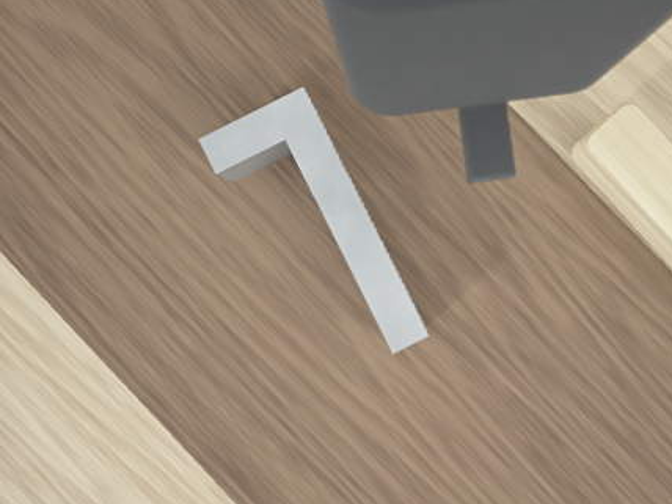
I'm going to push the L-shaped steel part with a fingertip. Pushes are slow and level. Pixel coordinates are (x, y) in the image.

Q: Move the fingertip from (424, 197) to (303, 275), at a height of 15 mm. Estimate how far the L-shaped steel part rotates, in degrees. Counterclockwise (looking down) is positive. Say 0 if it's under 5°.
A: -39

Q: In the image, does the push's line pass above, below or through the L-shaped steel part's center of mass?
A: Below it

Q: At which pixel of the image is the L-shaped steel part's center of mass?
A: (328, 204)

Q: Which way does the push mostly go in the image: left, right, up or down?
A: left
